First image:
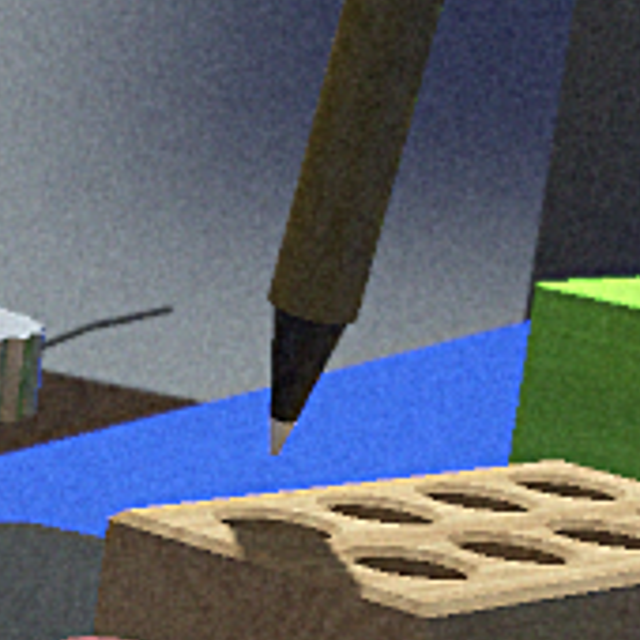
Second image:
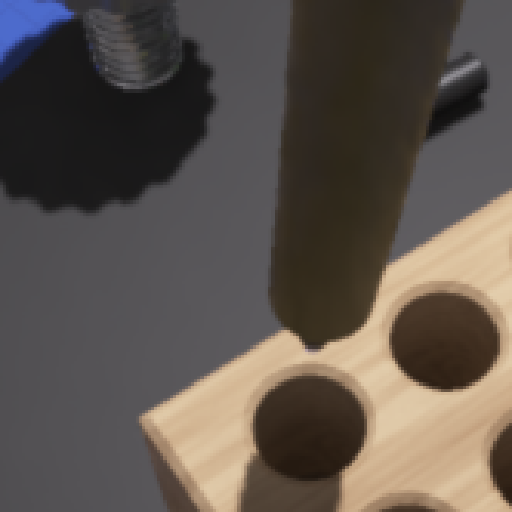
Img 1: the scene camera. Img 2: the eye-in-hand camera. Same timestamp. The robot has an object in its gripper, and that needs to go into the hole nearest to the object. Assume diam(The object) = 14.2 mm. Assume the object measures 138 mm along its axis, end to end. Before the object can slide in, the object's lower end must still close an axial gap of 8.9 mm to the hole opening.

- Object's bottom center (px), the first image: [273, 454]
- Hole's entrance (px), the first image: [276, 522]
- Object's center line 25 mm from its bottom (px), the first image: [313, 302]
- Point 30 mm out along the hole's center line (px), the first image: [304, 329]
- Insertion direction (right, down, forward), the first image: [-0.10, 0.96, 0.27]
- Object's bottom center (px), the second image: [312, 349]
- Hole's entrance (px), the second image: [309, 423]
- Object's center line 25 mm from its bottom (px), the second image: [322, 290]
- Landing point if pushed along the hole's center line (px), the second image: [312, 374]
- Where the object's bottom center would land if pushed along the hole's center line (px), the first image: [265, 510]
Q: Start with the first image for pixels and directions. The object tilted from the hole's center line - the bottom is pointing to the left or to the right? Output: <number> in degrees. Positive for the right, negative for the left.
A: -7
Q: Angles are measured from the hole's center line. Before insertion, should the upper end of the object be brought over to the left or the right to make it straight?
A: left
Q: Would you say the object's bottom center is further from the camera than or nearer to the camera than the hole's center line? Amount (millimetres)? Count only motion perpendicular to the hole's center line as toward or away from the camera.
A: 7.9 mm further
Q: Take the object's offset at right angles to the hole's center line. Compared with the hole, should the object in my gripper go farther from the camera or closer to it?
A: It should go closer to the camera.
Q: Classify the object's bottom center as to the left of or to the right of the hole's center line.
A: Left
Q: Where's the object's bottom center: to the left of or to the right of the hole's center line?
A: Left
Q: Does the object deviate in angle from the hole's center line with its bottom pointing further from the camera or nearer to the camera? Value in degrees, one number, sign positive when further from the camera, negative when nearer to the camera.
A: 7
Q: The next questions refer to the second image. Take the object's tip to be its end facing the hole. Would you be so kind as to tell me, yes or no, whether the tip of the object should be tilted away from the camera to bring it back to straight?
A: No
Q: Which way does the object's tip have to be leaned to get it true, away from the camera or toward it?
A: Toward
